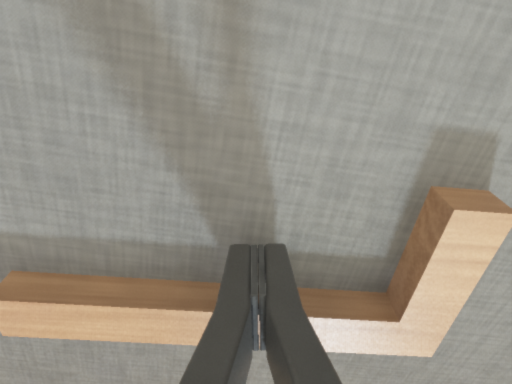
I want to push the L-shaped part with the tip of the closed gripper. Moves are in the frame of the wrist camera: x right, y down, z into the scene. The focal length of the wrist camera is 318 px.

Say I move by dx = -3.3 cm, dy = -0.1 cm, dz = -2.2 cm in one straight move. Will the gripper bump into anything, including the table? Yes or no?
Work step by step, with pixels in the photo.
Path of the gripper's tip: (258, 272) to (105, 292)
Height above the table: 0.7 cm to 2.5 cm
Nothing is in the way.
Answer: No

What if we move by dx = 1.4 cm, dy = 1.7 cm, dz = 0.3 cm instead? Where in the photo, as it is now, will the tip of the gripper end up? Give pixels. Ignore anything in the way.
(304, 328)
